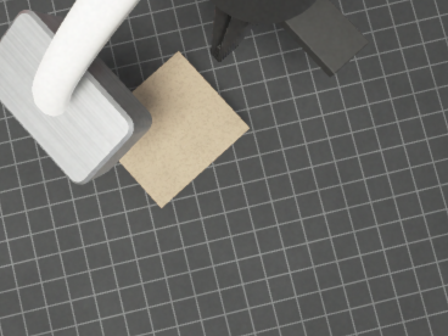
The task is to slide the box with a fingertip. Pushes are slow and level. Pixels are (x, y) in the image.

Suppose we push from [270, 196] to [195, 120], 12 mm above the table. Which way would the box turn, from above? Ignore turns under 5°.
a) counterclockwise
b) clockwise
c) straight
a
